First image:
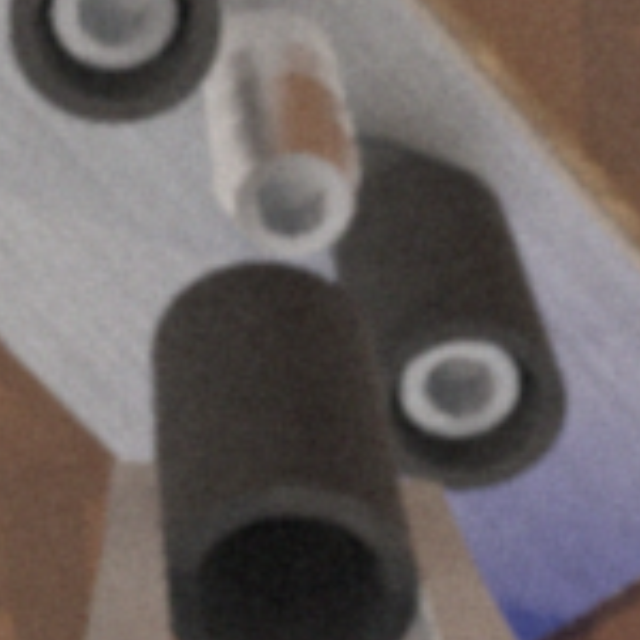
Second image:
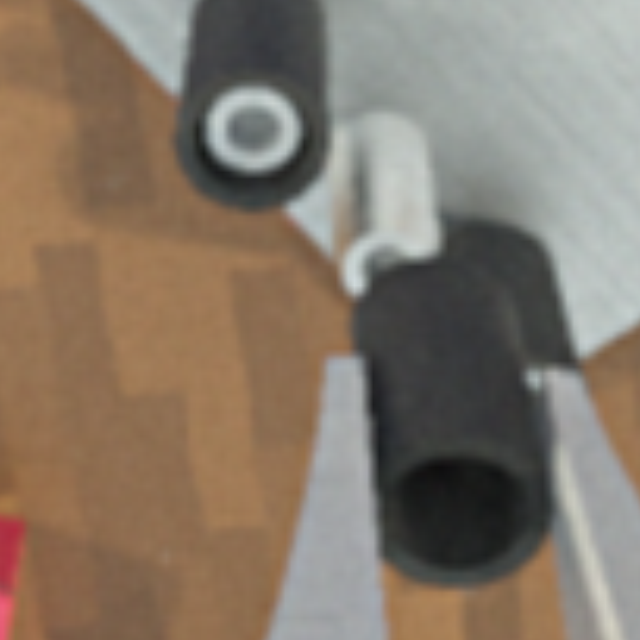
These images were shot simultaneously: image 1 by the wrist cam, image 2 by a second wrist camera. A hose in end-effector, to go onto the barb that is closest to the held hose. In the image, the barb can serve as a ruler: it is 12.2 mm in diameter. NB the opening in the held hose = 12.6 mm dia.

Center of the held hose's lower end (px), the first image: [260, 353]
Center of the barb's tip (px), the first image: [292, 205]
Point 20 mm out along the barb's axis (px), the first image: [315, 333]
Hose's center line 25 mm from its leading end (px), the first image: [284, 552]
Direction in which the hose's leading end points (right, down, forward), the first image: [0.08, -0.41, 0.91]
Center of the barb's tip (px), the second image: [387, 269]
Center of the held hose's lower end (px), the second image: [432, 323]
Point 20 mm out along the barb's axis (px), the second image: [396, 374]
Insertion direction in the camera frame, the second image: [0.07, -0.41, 0.91]
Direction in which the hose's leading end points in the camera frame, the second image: [0.06, -0.41, 0.91]
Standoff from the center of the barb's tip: 17 mm
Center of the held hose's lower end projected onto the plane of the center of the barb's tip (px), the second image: [421, 239]
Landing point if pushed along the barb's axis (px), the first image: [245, 246]

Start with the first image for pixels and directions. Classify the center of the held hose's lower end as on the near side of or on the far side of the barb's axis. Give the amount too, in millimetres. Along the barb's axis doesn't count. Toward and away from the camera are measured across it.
Far side, 3 mm

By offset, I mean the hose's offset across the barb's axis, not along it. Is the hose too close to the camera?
No.

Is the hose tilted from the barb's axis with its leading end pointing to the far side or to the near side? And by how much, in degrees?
Far side, 0.1 degrees

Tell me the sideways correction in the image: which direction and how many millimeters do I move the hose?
Right, 4 mm
